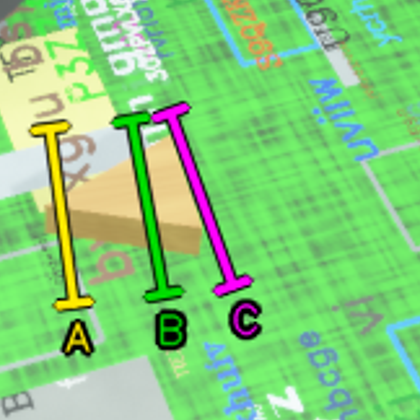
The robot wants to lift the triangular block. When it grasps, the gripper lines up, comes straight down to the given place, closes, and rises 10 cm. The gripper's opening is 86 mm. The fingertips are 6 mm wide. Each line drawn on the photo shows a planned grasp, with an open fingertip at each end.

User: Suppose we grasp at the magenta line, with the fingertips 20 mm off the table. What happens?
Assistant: The fingers miss it, and close on air.
